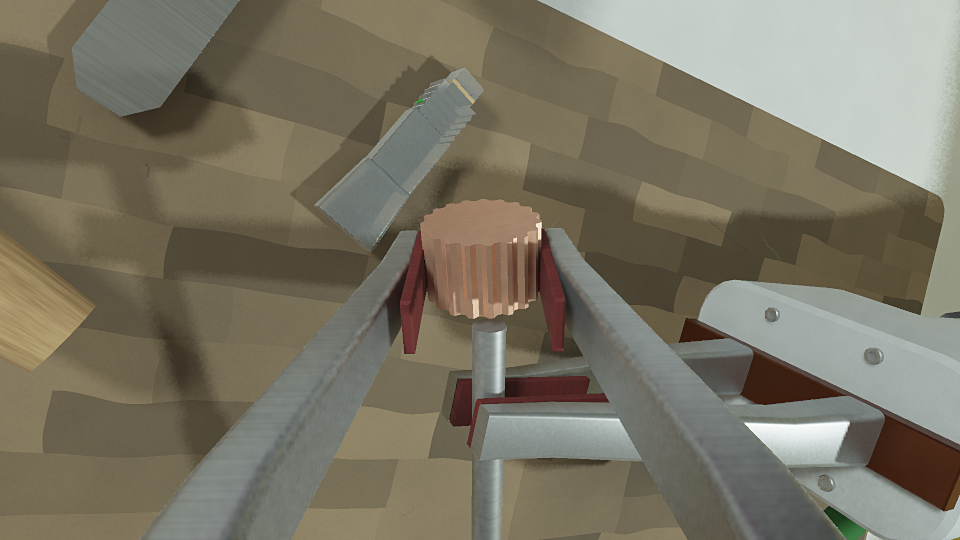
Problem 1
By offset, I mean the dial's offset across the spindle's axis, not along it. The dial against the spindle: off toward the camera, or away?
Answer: away

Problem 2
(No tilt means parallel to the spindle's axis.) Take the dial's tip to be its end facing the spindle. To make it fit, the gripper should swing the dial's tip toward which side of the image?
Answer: Left

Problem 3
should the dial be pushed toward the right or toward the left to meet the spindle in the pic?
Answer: toward the right

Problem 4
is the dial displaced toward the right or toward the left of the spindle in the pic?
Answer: toward the left

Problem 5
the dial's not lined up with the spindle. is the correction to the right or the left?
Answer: to the right

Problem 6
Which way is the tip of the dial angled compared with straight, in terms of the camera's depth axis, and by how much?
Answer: Away from the camera, 9°
